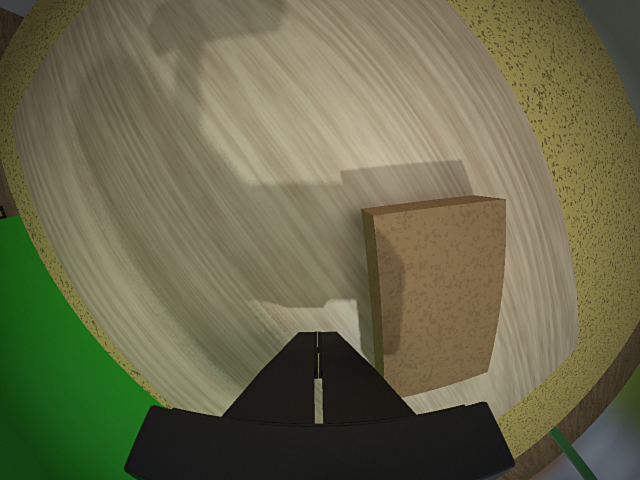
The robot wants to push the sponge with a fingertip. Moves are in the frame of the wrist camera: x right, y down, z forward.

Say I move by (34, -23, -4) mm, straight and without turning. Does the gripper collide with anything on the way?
Yes
